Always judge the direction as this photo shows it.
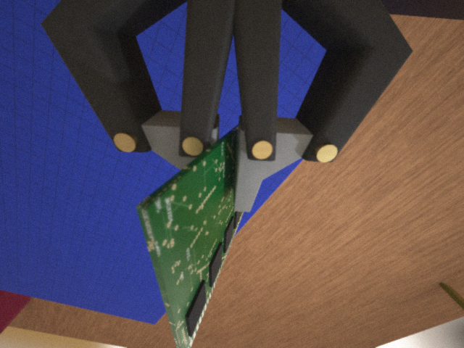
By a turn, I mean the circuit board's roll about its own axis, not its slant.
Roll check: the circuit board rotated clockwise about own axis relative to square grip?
Yes
